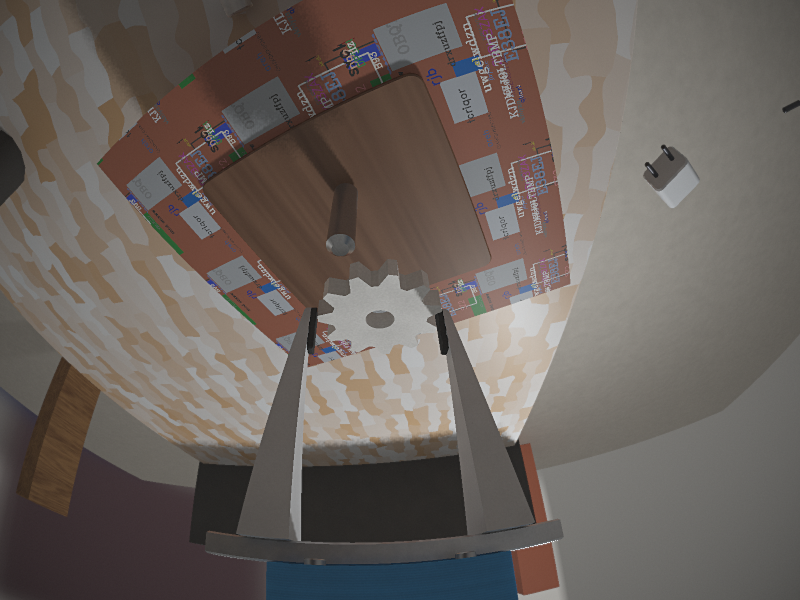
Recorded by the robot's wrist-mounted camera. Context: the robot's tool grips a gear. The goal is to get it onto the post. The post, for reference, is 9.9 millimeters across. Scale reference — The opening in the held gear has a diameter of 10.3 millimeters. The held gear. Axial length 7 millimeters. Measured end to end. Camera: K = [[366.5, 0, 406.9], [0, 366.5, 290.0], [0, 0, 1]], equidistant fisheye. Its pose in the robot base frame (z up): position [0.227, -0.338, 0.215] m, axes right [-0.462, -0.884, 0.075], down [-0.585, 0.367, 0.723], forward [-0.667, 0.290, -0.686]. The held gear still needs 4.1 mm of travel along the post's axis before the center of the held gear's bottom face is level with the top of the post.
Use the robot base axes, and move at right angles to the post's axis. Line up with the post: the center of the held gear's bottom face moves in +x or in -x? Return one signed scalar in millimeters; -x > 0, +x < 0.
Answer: -26.2
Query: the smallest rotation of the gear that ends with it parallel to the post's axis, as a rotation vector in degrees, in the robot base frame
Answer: [0, 0, 0]
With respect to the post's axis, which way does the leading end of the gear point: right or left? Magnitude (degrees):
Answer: 0°
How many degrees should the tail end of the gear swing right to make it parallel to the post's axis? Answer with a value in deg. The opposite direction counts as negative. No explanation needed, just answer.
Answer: 0
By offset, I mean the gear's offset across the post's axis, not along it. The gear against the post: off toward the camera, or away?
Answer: away
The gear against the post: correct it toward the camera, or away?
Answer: toward the camera
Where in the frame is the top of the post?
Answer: (340, 249)
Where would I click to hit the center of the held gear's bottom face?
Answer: (379, 303)
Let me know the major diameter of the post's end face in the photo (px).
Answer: 18
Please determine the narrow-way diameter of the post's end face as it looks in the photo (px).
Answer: 13
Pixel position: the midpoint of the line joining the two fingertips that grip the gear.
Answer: (377, 311)
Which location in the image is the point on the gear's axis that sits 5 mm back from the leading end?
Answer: (379, 314)
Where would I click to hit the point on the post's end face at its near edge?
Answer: (340, 242)
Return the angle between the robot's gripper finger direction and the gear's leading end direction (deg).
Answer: 0
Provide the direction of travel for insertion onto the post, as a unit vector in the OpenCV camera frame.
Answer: [-0.08, -0.72, 0.69]
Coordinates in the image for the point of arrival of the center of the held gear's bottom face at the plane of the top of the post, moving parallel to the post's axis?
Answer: (379, 295)
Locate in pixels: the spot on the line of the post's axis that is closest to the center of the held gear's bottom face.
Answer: (339, 257)
